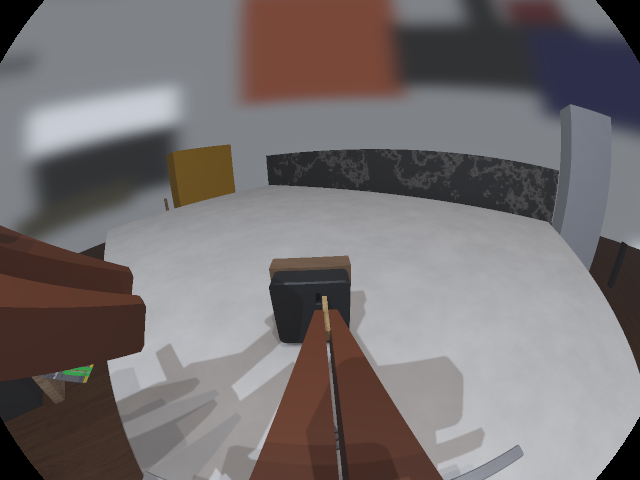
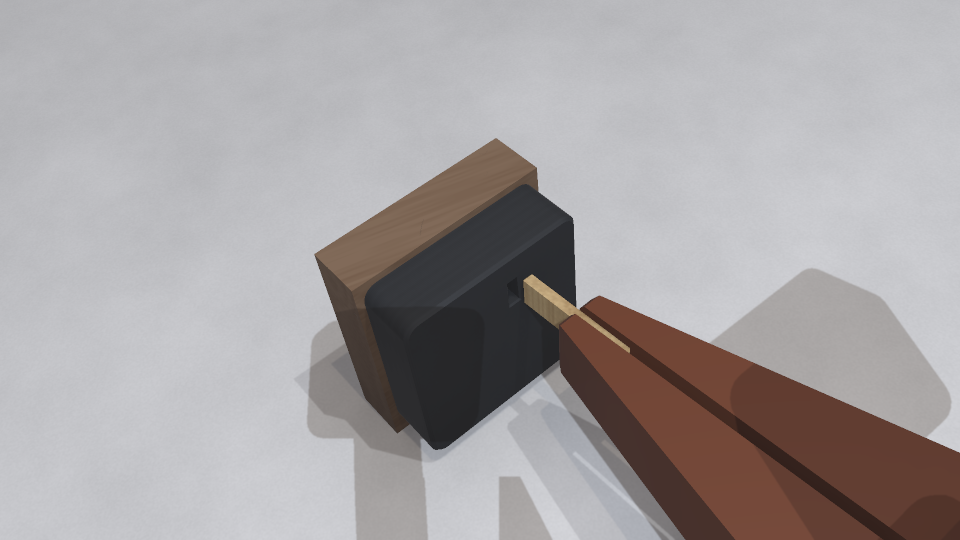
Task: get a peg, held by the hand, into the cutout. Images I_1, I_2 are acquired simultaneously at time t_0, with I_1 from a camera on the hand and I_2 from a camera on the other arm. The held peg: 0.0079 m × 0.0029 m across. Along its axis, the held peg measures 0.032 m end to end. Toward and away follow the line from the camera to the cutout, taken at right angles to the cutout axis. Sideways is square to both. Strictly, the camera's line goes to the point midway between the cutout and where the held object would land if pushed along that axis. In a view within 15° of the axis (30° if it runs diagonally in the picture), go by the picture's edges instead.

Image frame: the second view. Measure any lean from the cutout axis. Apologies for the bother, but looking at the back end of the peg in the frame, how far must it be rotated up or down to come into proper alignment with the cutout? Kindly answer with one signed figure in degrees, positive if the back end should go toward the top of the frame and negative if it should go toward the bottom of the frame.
-2°
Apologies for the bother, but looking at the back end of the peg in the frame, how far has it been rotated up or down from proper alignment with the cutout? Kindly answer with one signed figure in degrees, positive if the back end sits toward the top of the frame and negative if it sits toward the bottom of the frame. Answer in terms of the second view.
+2°
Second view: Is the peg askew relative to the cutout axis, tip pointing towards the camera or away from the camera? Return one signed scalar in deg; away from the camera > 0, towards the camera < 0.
0
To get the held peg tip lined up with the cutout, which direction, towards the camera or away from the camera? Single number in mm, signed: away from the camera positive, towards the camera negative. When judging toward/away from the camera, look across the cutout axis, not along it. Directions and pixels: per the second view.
-2.9
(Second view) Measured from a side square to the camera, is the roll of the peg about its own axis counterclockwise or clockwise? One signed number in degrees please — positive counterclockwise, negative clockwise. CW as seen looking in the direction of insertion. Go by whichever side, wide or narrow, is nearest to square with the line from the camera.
-30
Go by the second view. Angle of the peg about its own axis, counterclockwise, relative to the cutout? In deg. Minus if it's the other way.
-3
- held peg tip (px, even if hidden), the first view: (324, 300)
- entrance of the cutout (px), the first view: (318, 298)
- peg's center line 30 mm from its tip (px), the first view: (327, 333)
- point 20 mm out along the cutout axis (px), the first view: (318, 319)
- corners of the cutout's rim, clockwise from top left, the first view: (315, 293), (320, 293), (321, 303), (316, 304)
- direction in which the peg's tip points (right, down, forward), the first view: [-0.04, -0.35, 0.93]
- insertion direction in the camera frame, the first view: [0.00, -0.37, 0.93]
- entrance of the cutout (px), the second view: (514, 291)
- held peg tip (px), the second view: (527, 287)
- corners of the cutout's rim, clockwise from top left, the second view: (508, 284), (517, 277), (520, 299), (510, 306)
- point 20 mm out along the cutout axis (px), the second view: (572, 341)
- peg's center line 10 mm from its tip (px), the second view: (556, 310)
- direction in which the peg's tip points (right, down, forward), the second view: [-0.67, -0.52, 0.54]
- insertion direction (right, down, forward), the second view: [-0.64, -0.54, 0.54]
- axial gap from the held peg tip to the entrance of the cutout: 0.2 mm
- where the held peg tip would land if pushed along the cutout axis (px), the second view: (526, 287)
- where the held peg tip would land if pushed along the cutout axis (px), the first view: (324, 300)
